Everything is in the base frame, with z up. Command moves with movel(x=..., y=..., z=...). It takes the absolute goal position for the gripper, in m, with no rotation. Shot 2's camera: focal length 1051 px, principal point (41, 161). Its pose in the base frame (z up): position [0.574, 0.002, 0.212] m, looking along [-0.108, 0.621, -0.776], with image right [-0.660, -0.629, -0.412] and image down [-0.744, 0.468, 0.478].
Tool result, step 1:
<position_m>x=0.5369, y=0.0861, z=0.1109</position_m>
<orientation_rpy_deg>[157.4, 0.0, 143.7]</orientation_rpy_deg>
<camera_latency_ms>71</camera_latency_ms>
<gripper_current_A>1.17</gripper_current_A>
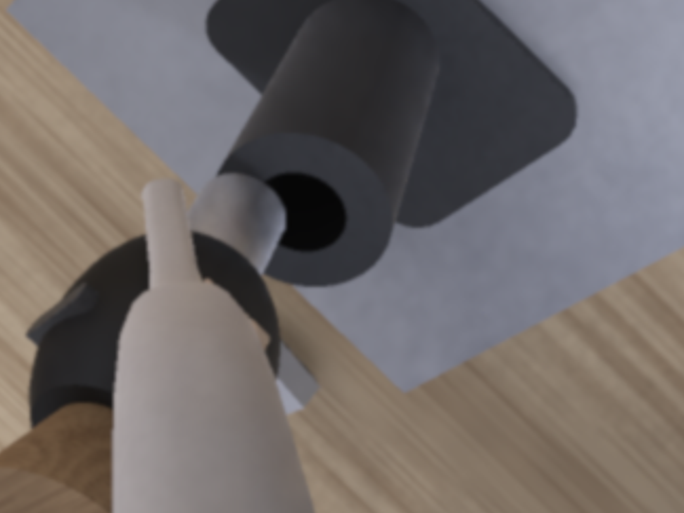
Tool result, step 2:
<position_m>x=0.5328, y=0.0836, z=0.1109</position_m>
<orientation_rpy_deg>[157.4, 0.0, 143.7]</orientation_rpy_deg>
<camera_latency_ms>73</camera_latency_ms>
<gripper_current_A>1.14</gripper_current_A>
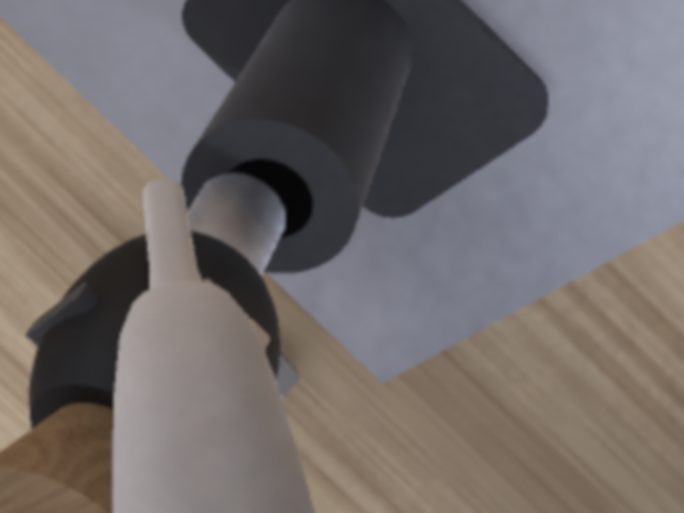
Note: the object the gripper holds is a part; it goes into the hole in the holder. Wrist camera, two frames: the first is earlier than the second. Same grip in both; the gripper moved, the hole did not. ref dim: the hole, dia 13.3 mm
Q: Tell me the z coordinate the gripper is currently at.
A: 0.1109
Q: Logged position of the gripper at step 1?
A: x=0.5369, y=0.0861, z=0.1109
